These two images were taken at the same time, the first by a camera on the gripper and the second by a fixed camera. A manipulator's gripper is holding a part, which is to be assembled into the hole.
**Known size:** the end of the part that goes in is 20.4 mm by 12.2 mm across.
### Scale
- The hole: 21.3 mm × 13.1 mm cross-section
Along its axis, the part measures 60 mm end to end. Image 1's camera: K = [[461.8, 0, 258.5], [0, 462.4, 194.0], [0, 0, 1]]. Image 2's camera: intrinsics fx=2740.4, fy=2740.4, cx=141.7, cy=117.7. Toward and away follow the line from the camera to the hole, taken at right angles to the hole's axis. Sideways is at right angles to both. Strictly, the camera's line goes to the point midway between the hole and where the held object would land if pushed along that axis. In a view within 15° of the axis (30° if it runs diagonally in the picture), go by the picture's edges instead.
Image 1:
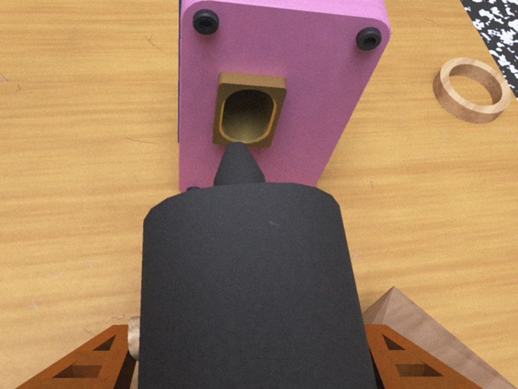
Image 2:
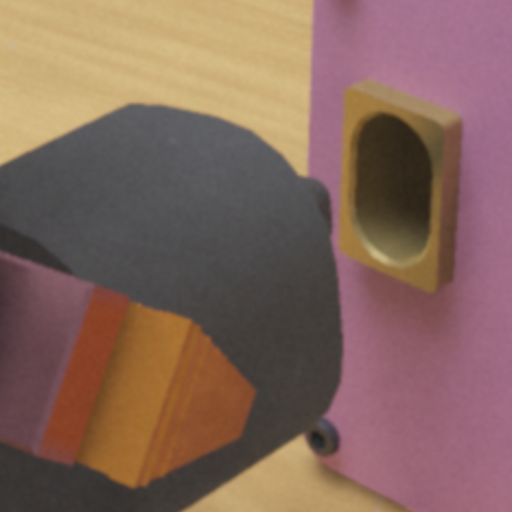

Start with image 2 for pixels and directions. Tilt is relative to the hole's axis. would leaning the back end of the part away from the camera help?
yes
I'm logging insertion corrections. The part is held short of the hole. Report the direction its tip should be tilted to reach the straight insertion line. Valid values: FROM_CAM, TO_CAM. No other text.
TO_CAM
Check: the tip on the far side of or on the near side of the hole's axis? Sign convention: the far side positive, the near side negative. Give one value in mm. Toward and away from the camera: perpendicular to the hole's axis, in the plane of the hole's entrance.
2.1
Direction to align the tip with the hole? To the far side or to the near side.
Near side
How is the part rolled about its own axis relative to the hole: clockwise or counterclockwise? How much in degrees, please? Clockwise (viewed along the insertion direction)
Counterclockwise, 8°
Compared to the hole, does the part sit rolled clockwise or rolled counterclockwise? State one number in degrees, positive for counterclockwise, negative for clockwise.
8
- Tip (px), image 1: (236, 152)
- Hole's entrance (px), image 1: (247, 118)
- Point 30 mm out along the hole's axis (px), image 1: (249, 218)
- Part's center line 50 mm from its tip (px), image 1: (253, 356)
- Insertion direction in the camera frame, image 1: [-0.04, -0.87, 0.50]
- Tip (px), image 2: (316, 209)
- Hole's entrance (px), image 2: (389, 190)
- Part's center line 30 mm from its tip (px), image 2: (166, 293)
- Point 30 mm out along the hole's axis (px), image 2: (236, 268)
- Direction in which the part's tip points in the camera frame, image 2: [0.66, -0.32, 0.68]
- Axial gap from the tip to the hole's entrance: 11.4 mm
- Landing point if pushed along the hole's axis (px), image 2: (372, 180)
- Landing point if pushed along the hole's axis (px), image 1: (236, 116)
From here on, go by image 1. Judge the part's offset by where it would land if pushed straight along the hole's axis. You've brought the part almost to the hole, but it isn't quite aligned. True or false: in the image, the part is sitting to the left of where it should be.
True
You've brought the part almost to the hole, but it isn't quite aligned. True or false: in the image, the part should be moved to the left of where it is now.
False
